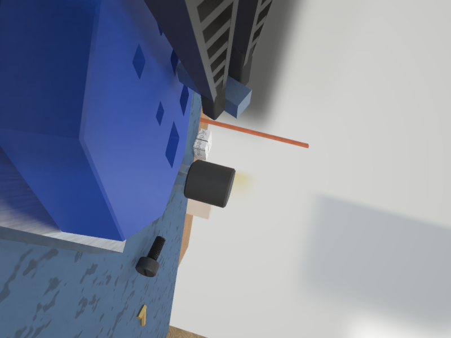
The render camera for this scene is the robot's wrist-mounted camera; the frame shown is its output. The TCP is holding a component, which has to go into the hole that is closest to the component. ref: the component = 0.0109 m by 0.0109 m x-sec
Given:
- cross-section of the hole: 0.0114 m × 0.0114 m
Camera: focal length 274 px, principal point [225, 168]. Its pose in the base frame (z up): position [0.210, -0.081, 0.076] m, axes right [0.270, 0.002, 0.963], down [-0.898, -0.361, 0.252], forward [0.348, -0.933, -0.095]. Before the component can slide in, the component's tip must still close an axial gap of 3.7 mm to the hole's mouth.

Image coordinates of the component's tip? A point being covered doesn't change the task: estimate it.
[184, 67]
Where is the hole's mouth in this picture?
[175, 58]
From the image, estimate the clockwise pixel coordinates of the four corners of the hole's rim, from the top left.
[176, 39], [180, 57], [175, 76], [170, 58]
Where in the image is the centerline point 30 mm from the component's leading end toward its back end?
[235, 98]
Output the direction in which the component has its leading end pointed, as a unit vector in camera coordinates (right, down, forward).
[-0.80, -0.56, 0.19]
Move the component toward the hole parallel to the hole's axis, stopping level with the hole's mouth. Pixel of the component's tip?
[177, 66]
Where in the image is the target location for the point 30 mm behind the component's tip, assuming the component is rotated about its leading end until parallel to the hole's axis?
[246, 75]
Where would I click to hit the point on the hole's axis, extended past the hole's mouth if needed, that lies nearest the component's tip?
[183, 59]
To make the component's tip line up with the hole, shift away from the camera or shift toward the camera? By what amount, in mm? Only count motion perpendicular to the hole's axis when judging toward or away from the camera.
Toward, 4 mm
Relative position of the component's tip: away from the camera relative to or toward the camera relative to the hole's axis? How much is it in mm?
Away, 4 mm
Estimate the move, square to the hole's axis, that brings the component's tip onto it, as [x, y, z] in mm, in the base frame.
[0.0, 5.5, 0.0]
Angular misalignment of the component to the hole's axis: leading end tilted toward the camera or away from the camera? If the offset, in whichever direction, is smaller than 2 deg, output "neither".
Away
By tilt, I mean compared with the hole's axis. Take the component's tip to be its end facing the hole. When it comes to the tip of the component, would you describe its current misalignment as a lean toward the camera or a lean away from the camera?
Away
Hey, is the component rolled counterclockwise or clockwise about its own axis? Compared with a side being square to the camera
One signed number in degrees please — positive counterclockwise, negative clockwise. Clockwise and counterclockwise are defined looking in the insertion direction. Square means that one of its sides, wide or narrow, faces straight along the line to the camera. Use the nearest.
-31
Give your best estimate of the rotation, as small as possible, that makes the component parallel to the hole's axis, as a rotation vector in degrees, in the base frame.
[-1, 28, 0]
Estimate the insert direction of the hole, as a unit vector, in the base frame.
[-0.12, 0.00, -0.99]
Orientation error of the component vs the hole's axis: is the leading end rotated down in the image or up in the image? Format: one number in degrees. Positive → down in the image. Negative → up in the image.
-21
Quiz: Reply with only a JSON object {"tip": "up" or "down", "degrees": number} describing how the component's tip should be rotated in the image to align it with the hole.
{"tip": "down", "degrees": 21}
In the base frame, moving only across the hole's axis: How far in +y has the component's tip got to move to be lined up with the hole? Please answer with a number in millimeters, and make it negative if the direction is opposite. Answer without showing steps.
+6
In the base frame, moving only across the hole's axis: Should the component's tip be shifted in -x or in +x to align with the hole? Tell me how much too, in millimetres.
0 mm
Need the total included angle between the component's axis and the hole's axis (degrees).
28 deg
